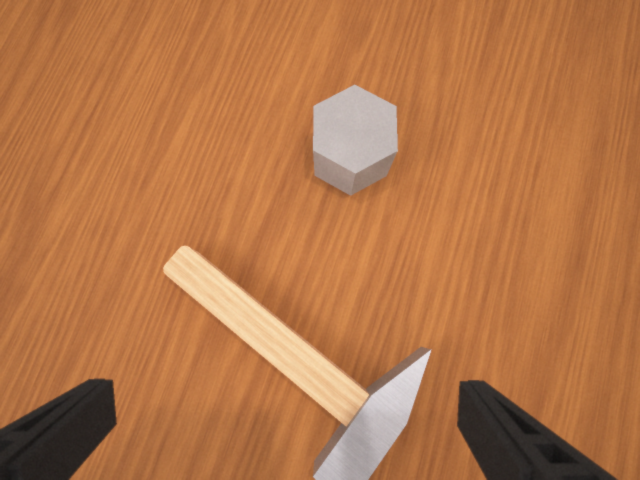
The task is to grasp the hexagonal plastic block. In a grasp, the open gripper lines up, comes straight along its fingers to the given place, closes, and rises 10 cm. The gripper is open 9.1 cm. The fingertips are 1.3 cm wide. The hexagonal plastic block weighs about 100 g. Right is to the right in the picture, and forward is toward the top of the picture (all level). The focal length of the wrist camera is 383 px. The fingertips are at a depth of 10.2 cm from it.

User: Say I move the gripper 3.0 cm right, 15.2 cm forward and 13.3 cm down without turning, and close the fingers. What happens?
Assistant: It's held firmly, and lifts cleanly.
